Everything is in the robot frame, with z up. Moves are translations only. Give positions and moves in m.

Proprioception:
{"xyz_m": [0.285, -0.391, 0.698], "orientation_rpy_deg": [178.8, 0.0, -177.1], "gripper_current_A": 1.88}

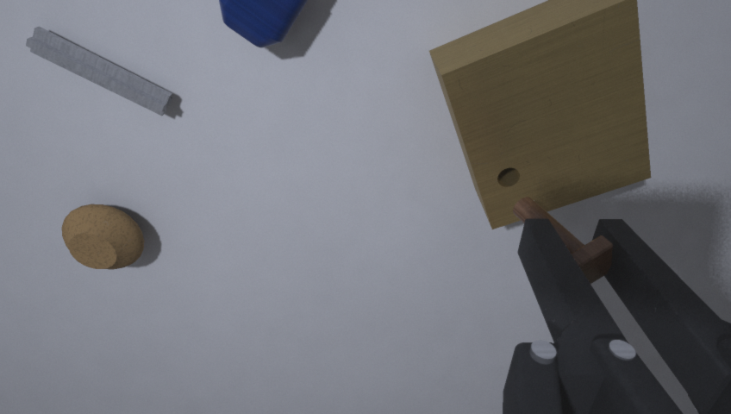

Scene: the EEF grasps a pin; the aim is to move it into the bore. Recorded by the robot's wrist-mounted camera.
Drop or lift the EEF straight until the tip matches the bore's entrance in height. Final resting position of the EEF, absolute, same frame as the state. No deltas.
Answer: [0.285, -0.391, 0.680]
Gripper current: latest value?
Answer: 1.88 A
